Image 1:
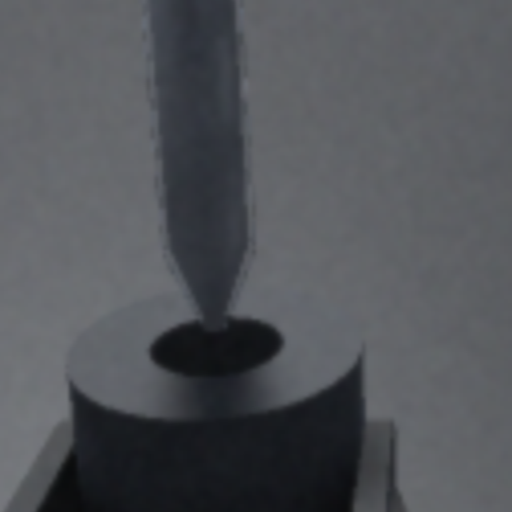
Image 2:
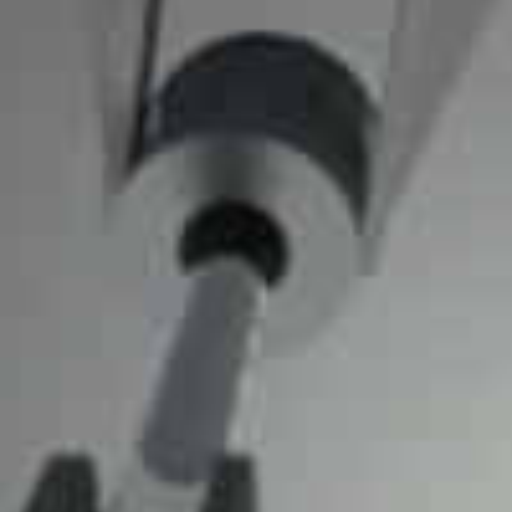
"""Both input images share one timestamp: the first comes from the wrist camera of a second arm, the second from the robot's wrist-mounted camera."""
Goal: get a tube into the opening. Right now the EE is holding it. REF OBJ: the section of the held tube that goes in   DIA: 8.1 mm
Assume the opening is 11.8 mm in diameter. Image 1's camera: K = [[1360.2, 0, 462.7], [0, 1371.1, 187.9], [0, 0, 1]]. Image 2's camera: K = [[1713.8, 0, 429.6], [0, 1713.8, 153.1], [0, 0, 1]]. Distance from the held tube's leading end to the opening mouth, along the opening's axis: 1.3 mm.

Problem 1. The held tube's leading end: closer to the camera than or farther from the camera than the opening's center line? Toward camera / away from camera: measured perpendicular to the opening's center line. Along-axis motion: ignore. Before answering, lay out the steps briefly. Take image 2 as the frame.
Image 2: leading end at (233, 266), opening at (233, 252)
Image 1: leading end at (215, 327), opening at (217, 345)
Let g be the gap along the axis, d the offset away from image 2's camera, and s the offset to the right in image 2
s ≈ 0.4 mm
In image 2 it looks 1.4 mm out along the axis: 0.41 g + 0.91 d = 1.4
In image 1 it looks 1.6 mm out along the axis: 0.89 g + 0.42 d + 0.14 s = 1.6
Solving: g = 1.3 mm, d = 1.0 mm
=> farther
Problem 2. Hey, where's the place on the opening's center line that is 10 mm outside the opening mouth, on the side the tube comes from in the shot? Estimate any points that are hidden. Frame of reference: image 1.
(209, 240)
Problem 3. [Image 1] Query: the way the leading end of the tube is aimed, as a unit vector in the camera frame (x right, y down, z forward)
[0.00, 0.94, 0.35]
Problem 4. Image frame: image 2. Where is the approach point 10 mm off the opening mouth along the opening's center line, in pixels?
(221, 292)
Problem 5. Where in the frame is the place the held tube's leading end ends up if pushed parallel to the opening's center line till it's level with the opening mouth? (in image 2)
(234, 261)
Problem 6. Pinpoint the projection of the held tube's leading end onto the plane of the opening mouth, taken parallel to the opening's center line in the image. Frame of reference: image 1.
(215, 340)
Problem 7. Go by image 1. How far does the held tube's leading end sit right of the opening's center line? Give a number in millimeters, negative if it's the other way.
-0.1
